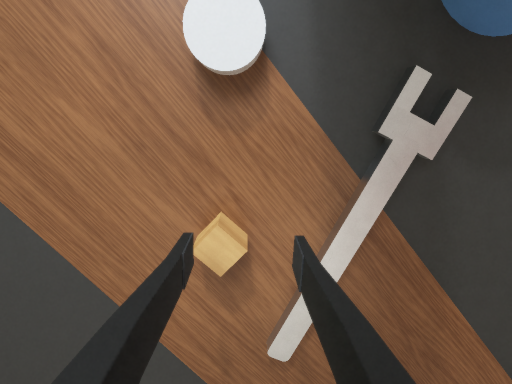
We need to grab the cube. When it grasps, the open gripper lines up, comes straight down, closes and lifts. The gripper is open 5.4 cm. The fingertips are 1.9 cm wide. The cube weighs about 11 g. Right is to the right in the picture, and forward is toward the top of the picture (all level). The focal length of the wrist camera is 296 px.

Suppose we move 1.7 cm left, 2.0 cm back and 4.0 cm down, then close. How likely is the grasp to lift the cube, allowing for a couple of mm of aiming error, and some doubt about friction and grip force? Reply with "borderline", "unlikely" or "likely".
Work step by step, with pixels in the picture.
Open fingertips: [181, 249] and [259, 251]
Their height above the table: 1.5 cm
Way in: clear.
The fingers overlap it by 1.2 cm from their tips.
Width at the pads: 3.6 cm
Once gripped, the pads press on it head-on.
Weight: about 11 g
Center of mass: [220, 243], 0.4 cm horizontally from the middle of where it's gripped
The pads can hold that.
Answer: likely

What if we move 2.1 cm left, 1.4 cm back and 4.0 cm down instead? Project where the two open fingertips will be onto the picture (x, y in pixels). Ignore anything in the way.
[174, 241] and [253, 244]

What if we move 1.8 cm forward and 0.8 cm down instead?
[194, 211] and [292, 214]
